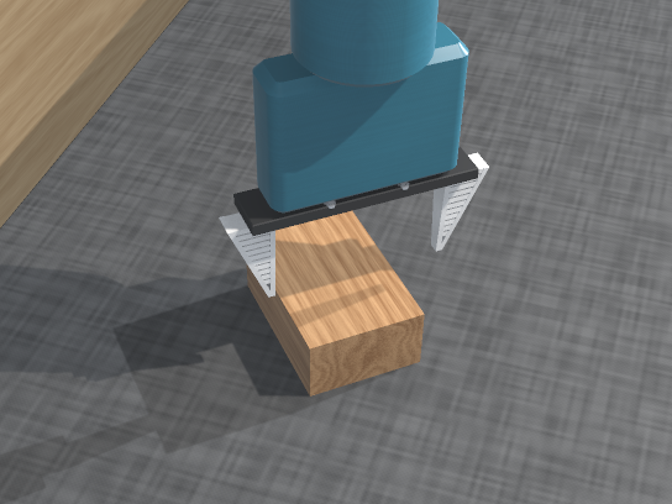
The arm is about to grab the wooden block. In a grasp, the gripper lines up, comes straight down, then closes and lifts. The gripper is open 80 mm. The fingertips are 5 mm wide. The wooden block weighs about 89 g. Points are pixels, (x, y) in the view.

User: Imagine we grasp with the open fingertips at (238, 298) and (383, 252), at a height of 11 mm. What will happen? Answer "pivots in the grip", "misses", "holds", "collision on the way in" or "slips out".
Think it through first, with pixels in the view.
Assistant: Way in: clear.
The fingers overlap it by 20 mm from their tips.
Width at the pads: 57 mm
Once gripped, the pads press on it head-on.
Weight: about 89 g
Center of mass: (331, 299), 24 mm horizontally from the middle of where it's gripped
The pads can hold that.
Answer: holds
